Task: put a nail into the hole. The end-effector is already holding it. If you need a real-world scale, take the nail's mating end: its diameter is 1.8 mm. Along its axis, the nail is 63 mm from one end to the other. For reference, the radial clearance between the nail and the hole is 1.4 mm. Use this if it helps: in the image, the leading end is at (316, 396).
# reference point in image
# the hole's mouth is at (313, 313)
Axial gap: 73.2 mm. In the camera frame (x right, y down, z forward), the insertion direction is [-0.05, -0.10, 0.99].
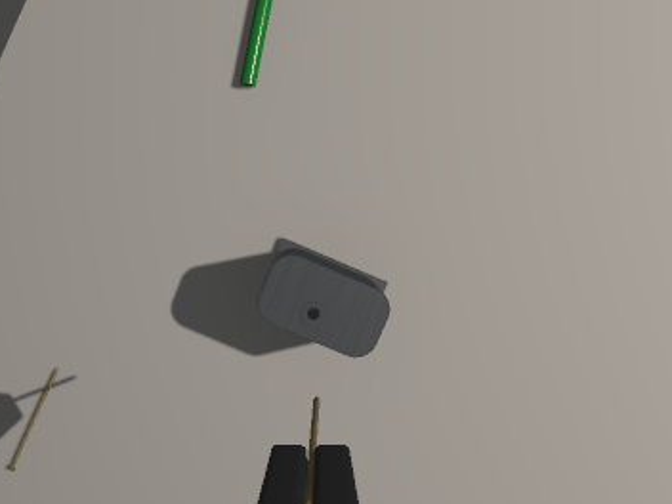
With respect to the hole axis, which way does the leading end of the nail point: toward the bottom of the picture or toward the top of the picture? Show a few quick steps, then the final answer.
Leading end at (316, 396)
50 mm back along its center line: (309, 487)
If it were straight, that would be at (320, 455)
The difference has a component of 32.6 px toward the bottom of the picture
At about 4.2 px/mm, that's 32.6 / 4.2 = 7.8 mm
Its tail end leans asin(7.8 / 50) = 9° that way, so its leading end points toward the top of the picture
=> up
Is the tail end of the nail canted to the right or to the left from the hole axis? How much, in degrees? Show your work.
Leading end at (316, 396)
50 mm back along its center line: (309, 487)
If it were straight, that would be at (320, 455)
The difference has a component of 11.5 px to the left
At about 4.56 px/mm, that's 11.5 / 4.56 = 2.5 mm
Its tail end leans asin(2.5 / 50) = 3° that way, so its leading end points to the right
=> left, 3 degrees
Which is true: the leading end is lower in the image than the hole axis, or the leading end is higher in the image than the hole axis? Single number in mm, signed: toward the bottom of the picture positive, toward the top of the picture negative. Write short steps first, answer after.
Leading end at (316, 396), hole at (313, 313)
Gap along the axis ≈ 73.2 mm
Pushed straight in, it lands at (314, 346)
Its miss has a component of 32.8 px toward the bottom of the picture
Scale that way ≈ 2.54 px/mm
Offset = 32.8 / 2.54 = 12.9 mm
=> 12.9
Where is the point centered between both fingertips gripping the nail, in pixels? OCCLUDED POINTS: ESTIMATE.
(311, 465)
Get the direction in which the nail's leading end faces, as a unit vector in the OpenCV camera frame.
[0.00, -0.26, 0.97]
